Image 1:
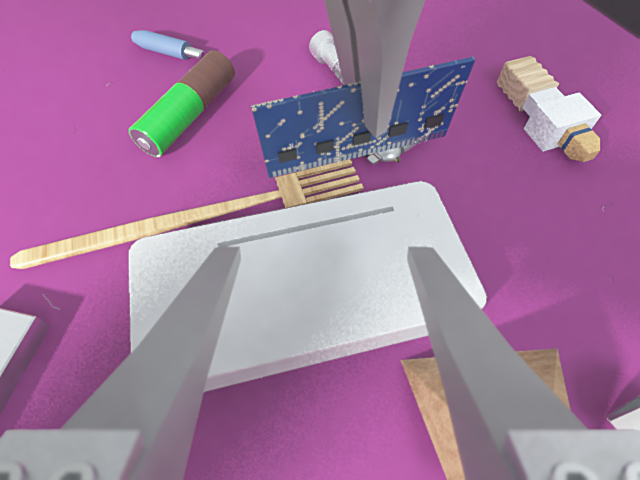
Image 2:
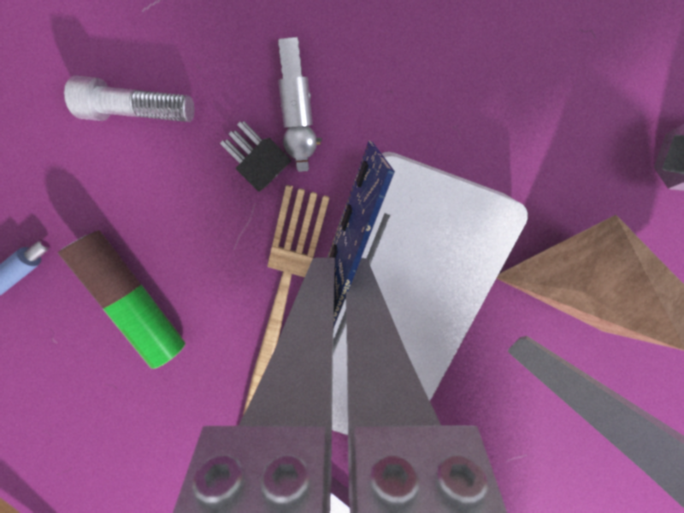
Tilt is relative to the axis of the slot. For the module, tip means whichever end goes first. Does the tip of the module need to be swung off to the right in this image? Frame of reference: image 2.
Yes.
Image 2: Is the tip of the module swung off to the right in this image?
No.
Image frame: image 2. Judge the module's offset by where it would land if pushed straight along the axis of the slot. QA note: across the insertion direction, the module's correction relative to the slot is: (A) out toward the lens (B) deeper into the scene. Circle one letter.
B
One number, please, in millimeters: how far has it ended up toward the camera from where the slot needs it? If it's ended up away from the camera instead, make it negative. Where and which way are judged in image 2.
+27.8 mm
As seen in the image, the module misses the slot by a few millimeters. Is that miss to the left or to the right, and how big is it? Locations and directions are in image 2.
To the left, 9.7 mm
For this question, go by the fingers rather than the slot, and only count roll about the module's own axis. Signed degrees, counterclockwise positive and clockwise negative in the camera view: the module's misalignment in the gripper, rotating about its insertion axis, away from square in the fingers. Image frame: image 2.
-18°
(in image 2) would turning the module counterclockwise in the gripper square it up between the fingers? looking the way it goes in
yes
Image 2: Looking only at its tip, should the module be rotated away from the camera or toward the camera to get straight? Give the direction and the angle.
Away from the camera, 4°
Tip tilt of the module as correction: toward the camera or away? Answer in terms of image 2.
As correction, the tip should be tilted 4° away from the camera.
